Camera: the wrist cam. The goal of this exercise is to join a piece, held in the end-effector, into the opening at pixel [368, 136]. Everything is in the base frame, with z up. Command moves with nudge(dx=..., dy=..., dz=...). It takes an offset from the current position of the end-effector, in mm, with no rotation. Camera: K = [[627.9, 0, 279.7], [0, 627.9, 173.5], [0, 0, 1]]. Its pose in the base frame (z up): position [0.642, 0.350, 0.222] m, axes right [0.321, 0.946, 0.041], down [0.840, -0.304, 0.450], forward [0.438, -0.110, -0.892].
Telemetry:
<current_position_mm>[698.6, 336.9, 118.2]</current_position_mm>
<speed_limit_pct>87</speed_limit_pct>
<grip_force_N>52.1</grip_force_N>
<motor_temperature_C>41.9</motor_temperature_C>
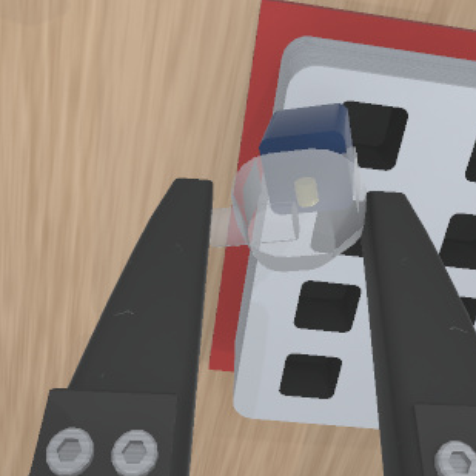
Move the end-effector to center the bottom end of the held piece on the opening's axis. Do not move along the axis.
nudge(dx=9.8, dy=13.3, dz=0.0)
